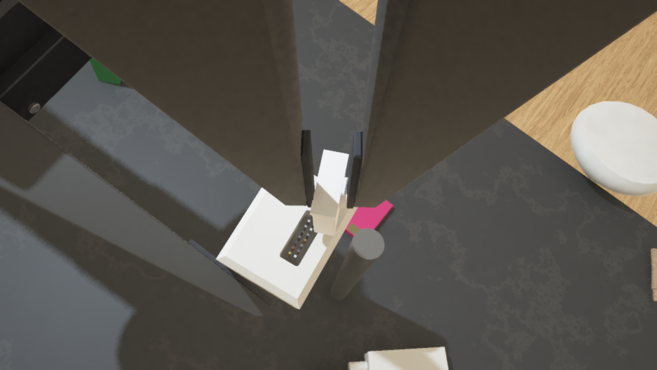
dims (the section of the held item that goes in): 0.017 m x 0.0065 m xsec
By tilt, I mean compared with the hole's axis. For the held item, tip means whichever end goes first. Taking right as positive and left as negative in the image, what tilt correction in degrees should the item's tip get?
-5°
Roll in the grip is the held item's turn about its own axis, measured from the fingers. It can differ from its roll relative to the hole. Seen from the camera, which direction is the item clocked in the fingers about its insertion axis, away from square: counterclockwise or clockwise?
clockwise
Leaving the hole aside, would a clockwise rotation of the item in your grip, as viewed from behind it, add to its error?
Yes
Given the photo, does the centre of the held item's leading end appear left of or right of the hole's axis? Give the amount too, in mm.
8 mm right
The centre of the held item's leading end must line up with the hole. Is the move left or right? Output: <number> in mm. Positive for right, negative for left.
-8
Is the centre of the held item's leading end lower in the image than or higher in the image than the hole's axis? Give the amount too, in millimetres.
9 mm higher
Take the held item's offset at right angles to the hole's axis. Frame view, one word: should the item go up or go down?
down
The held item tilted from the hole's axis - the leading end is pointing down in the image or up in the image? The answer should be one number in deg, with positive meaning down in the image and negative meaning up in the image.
5
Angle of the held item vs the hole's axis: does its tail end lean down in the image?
no
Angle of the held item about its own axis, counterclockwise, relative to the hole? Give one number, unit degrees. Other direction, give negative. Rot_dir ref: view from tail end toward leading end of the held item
18
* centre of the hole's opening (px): (302, 237)
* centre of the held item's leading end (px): (329, 208)
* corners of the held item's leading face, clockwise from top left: (324, 181), (344, 185), (334, 236), (313, 232)
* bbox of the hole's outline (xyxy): [278, 208, 325, 267]
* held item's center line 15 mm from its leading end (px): (329, 193)
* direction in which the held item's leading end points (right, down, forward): [0.00, 0.33, 0.94]
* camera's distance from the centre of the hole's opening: 15.3 cm
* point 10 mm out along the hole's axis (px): (303, 233)
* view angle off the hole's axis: 8°
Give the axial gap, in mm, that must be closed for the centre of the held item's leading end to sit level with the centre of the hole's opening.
Hard to tell when looking along the axis: about 0 to 15 mm. A look from the side would help.
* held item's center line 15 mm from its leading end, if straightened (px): (333, 198)
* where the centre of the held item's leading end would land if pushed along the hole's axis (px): (328, 210)
